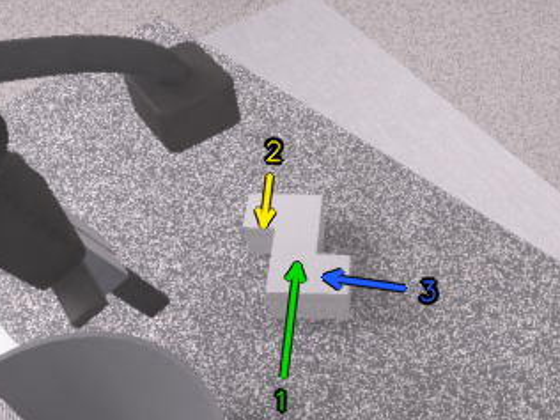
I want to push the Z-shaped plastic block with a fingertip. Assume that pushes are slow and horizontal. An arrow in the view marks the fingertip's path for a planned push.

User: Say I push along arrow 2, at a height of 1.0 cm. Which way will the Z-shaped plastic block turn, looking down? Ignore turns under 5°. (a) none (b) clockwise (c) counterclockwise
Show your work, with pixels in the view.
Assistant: The push goes from [269, 176] to [263, 225].
In the view, it goes mostly down.
The center of mass is at [297, 254]. Projected to the push's height, it's at [298, 258].
The push's line passes left of the center of mass.
Pushing down, left of the center of mass, turns it counterclockwise.
Answer: c
